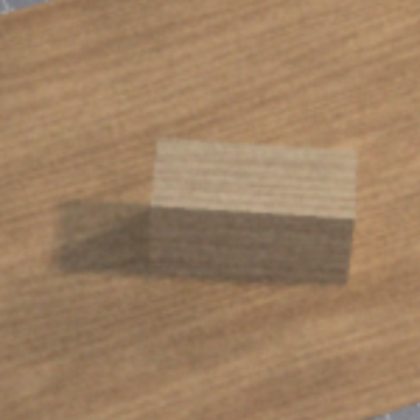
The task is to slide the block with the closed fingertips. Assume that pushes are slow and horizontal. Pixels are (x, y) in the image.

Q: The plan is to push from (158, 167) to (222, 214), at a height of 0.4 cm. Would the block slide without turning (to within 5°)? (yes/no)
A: no
